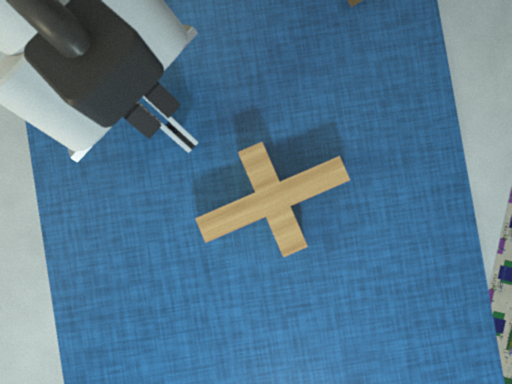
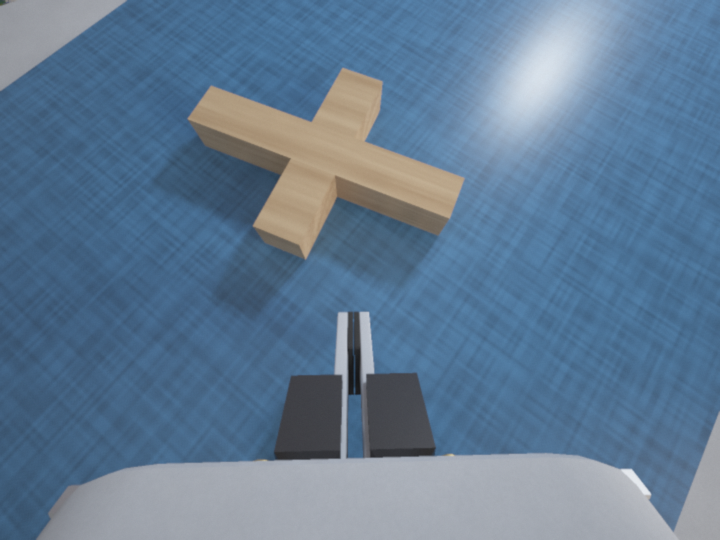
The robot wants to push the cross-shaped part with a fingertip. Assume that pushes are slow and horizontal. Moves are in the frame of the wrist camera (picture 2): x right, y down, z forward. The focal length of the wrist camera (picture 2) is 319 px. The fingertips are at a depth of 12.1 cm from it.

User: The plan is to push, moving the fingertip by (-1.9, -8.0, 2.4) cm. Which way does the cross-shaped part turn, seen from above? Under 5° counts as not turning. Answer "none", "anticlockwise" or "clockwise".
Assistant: clockwise

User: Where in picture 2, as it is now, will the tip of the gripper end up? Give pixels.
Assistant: (313, 146)

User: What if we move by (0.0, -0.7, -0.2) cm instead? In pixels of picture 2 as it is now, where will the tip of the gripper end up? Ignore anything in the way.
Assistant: (353, 315)

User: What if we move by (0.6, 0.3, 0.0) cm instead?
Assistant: (368, 340)

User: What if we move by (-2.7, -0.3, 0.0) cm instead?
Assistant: (283, 325)
